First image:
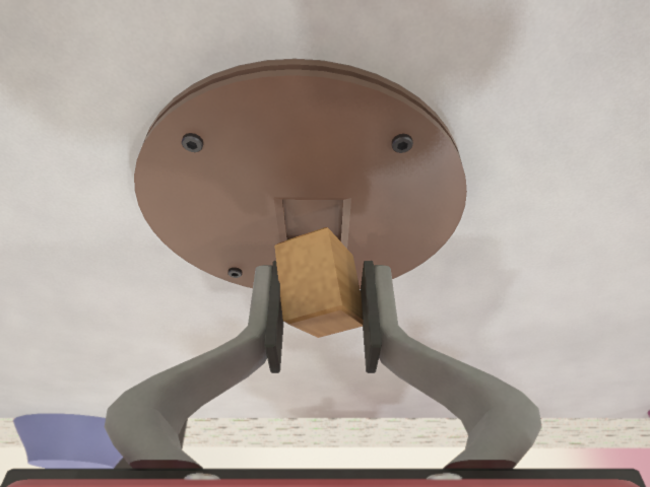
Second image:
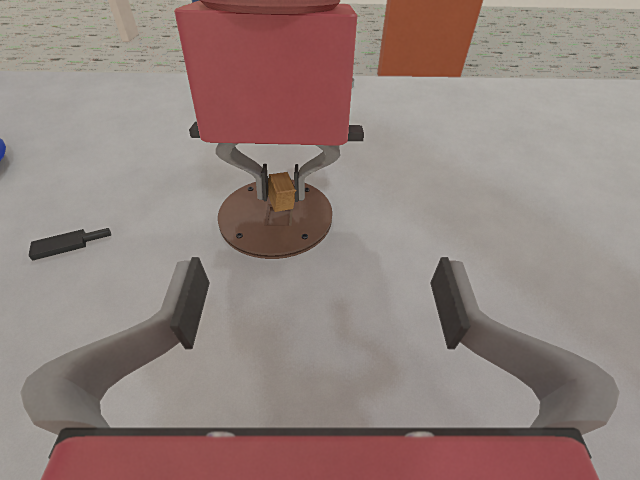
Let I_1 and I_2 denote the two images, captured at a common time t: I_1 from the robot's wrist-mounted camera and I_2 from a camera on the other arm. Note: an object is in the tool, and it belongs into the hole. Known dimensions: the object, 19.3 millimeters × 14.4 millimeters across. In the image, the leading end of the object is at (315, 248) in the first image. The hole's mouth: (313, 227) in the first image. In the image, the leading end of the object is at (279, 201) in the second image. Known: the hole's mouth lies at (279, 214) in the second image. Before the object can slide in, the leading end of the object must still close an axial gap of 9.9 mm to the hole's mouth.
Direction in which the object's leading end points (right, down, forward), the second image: [-0.18, 0.58, 0.79]
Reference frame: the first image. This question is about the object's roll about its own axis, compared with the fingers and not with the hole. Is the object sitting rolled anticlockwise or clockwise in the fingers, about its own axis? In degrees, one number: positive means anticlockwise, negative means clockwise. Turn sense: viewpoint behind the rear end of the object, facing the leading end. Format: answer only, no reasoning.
22
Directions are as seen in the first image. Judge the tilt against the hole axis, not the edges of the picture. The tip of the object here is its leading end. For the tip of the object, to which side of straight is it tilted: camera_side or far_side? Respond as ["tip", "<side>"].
["tip", "camera_side"]
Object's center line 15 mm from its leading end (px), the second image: (281, 187)
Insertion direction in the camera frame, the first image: [0.00, -0.81, 0.59]
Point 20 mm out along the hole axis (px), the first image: (312, 288)
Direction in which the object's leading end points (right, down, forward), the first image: [-0.15, -0.88, 0.45]
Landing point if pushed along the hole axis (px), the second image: (280, 211)
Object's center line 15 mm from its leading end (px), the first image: (324, 301)
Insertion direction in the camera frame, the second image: [-0.02, 0.70, 0.71]
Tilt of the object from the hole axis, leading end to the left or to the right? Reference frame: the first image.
Left
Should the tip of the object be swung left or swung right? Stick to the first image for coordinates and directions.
It should be swung right.
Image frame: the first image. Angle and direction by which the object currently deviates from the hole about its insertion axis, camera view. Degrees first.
23° counterclockwise
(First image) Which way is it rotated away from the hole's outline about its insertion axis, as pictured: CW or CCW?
CCW
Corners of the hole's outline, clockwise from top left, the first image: (281, 202), (343, 202), (340, 248), (287, 248)
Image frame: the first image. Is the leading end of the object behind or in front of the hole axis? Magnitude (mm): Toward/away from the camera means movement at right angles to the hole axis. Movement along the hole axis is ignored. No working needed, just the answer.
3.8 mm in front
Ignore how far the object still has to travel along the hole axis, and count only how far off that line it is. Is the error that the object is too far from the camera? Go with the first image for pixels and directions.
No
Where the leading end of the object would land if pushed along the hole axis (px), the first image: (316, 218)
